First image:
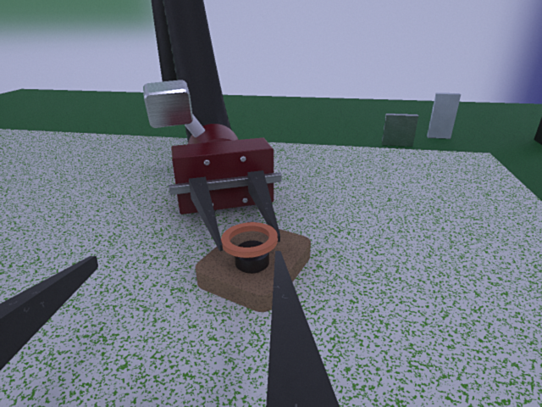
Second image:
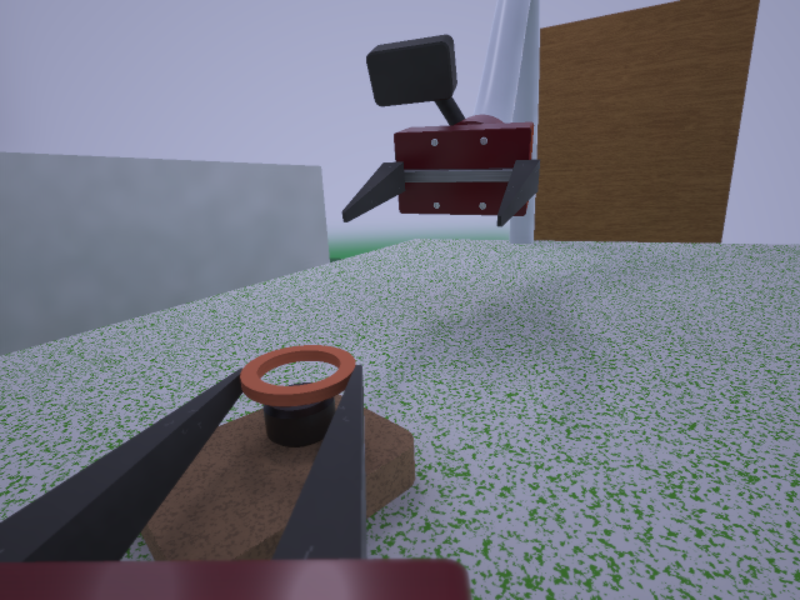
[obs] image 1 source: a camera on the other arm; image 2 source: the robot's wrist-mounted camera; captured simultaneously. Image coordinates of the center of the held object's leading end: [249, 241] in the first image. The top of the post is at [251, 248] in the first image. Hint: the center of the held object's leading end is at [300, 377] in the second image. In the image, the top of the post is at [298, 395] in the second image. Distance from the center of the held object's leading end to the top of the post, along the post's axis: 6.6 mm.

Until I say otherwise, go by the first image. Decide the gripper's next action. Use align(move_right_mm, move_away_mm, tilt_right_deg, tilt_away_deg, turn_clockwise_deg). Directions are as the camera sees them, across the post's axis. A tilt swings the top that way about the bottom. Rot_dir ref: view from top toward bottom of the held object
align(1.2, 0.8, 2, -2, 0)
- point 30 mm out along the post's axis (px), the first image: [250, 212]
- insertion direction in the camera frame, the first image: [0.01, 0.88, 0.47]
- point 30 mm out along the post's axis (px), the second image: [289, 315]
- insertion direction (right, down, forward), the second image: [0.04, 0.96, 0.27]
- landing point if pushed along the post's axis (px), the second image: [302, 394]
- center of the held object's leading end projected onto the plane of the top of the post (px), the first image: [250, 249]
